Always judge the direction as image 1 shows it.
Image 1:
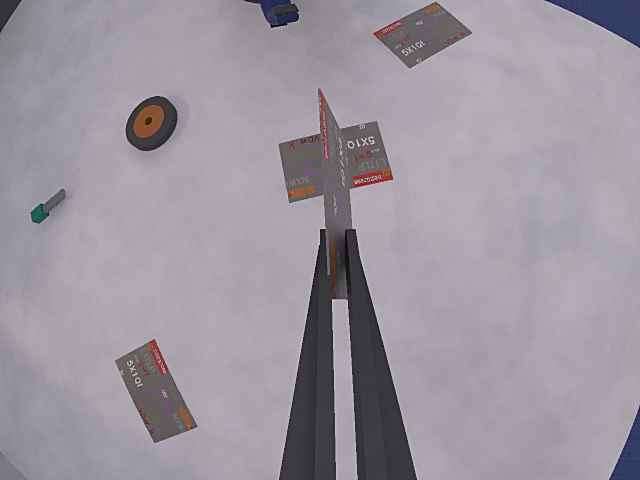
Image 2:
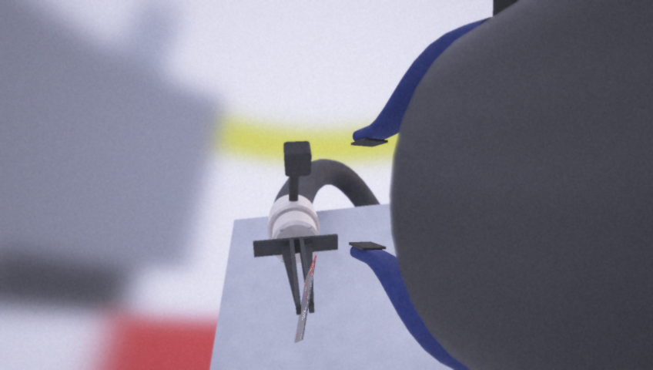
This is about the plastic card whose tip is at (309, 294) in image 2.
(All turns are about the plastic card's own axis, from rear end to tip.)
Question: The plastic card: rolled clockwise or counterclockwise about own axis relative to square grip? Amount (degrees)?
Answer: counterclockwise, 15°

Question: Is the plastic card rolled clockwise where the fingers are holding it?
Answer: no
